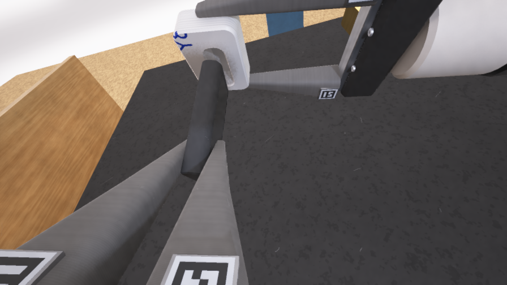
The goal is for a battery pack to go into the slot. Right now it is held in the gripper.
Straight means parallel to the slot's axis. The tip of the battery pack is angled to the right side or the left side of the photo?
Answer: It is angled to the right side.

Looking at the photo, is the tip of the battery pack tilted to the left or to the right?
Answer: To the right.

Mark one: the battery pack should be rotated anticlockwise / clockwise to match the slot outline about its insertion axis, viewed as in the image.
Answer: anticlockwise

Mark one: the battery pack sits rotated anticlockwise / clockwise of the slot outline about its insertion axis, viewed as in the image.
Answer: clockwise

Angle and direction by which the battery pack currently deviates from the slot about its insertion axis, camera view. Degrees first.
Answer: 6.6° clockwise

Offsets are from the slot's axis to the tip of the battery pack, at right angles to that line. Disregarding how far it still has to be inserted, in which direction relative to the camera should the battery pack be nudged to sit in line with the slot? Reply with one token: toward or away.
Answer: away

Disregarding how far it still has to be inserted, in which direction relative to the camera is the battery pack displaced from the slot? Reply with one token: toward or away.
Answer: toward

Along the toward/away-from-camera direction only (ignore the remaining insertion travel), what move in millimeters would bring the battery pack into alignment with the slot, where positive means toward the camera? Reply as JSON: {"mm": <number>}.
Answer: {"mm": -4.6}

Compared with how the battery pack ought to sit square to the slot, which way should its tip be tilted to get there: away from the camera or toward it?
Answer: Away from the camera

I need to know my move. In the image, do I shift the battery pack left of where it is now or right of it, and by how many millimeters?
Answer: Right of it, 2.0 mm

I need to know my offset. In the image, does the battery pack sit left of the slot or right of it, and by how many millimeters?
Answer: Left of it, 2.0 mm

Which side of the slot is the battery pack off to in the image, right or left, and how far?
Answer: Left, 2.0 mm
